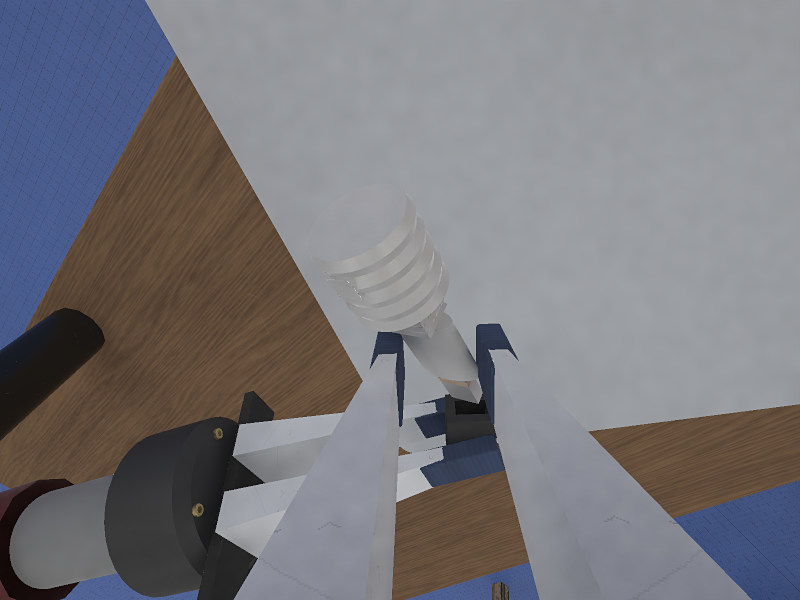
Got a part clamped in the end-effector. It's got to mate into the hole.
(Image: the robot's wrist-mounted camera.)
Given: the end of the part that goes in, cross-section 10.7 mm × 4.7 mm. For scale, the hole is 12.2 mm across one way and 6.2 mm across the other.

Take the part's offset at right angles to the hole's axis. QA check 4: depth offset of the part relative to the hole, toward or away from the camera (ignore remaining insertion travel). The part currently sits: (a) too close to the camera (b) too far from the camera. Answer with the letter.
a

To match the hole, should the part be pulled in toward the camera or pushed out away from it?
Pushed out

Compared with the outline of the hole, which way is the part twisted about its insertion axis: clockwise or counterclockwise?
It's twisted clockwise.

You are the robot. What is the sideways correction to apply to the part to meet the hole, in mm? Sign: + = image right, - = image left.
+1.6 mm

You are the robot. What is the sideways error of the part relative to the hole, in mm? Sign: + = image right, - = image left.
-1.6 mm

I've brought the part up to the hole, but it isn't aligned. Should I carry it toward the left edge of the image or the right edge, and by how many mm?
The right edge, 1.6 mm

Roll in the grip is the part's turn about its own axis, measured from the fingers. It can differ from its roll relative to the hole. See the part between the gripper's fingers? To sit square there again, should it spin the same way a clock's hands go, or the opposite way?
It should spin the opposite way to a clock's hands, by 27°.

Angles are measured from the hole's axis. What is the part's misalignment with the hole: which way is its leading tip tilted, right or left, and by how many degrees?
Right, 19 degrees

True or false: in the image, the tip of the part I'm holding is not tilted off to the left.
True

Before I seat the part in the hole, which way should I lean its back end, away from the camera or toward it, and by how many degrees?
Away from the camera, by 9 degrees.

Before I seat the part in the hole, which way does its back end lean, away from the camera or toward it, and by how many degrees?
Toward the camera, by 9 degrees.

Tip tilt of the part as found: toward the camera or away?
As found, the tip is tilted 9° away from the camera.
